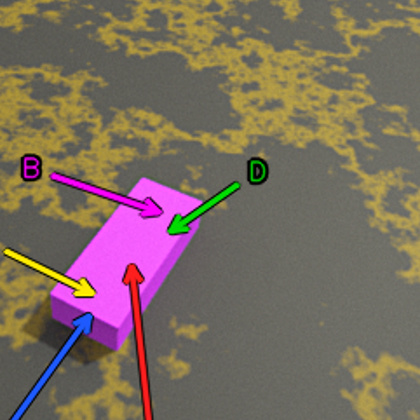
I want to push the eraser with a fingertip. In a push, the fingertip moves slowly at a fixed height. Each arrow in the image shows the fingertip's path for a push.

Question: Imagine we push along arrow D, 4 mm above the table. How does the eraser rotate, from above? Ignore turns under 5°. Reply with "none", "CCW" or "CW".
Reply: none
